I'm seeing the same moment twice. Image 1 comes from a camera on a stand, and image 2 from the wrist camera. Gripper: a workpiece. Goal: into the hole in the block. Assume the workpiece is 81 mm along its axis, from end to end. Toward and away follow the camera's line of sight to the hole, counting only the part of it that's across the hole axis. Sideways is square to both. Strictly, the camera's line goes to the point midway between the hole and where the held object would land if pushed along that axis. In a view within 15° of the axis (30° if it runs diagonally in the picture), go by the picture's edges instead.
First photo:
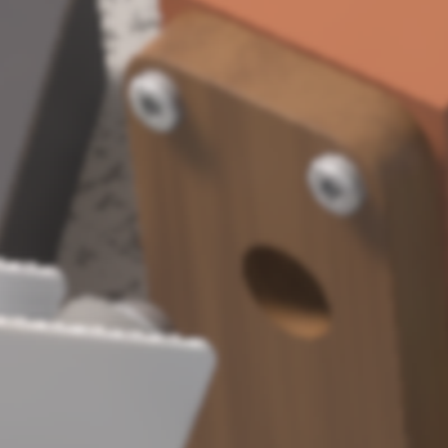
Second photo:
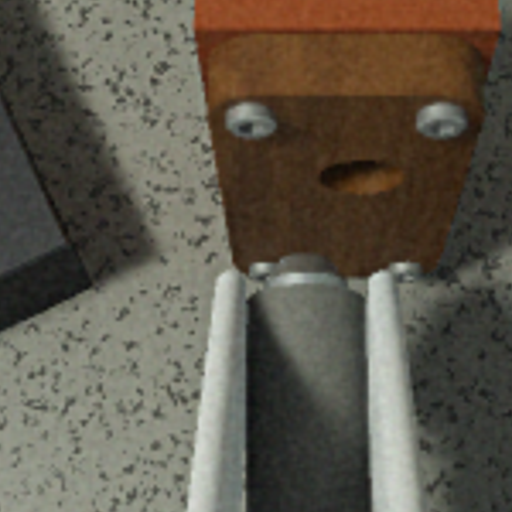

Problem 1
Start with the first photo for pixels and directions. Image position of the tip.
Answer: (153, 330)
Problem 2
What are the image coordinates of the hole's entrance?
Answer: (286, 290)
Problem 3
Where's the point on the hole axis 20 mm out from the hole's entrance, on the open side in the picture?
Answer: (161, 406)
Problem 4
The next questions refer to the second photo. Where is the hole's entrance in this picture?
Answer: (361, 177)
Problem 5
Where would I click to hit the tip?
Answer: (305, 262)
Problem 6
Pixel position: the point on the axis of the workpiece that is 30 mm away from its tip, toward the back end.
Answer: (308, 491)
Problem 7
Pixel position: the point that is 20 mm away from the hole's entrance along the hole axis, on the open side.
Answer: (363, 321)
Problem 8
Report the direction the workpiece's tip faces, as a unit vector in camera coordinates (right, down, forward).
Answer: [-0.01, -0.91, 0.41]
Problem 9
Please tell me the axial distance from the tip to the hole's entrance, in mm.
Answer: 12.0 mm
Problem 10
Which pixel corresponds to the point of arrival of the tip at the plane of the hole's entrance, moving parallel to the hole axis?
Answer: (305, 177)
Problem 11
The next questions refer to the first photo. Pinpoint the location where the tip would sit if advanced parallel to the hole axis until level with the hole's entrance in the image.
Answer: (228, 262)
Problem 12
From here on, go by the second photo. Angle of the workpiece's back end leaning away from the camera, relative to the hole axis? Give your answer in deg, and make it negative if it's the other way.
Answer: -1
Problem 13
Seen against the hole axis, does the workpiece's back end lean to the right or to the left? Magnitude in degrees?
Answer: Right, 1°
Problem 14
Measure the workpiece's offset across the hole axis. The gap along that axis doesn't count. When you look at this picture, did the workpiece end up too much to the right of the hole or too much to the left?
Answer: left
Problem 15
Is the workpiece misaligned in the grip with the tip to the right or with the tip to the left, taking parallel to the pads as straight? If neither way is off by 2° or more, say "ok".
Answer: ok
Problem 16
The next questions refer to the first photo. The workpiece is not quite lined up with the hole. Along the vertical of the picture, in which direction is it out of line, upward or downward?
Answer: Upward
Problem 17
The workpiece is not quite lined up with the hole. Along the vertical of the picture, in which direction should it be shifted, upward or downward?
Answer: Downward
